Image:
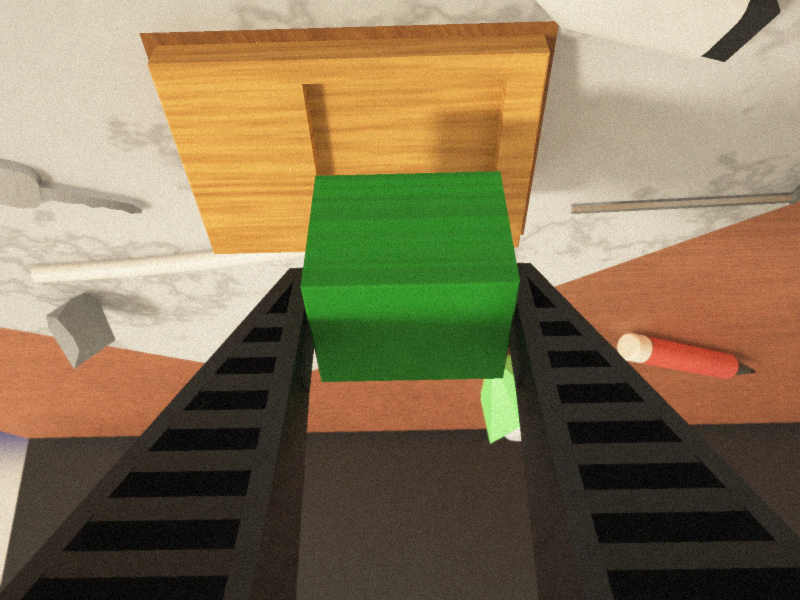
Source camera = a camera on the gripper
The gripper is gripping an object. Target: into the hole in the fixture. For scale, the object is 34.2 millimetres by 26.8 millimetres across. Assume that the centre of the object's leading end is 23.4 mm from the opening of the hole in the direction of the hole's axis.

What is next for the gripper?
It's lined up and straight, so push it straight in.
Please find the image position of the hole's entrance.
[405, 151]
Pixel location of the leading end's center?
[408, 225]
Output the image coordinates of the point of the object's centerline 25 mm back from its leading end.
[410, 322]
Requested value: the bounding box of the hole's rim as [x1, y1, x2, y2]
[301, 78, 507, 212]
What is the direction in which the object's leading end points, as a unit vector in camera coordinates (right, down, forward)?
[-0.01, -0.76, 0.65]
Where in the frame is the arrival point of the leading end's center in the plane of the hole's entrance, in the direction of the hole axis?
[407, 155]
